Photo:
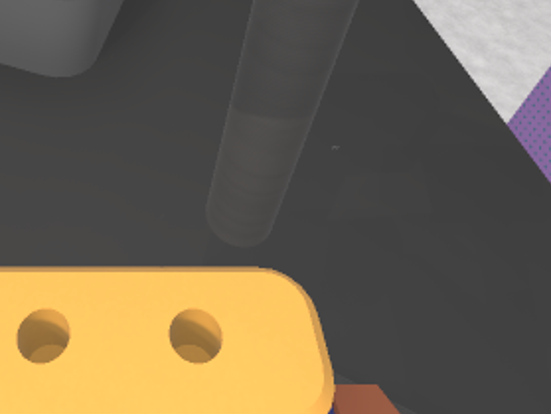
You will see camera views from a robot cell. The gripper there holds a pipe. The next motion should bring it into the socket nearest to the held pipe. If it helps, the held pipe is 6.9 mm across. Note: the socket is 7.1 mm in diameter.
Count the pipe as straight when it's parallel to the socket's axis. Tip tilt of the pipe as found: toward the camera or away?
As found, the tip is tilted 5° away from the camera.

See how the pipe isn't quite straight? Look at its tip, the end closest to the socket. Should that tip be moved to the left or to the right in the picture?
Right

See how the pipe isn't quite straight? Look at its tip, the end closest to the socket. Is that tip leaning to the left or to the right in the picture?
Left

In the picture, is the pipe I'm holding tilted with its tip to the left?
Yes

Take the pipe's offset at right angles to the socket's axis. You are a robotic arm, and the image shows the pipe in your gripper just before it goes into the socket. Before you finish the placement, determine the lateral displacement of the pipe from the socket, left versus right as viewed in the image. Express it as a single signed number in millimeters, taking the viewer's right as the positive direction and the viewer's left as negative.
+2.7 mm
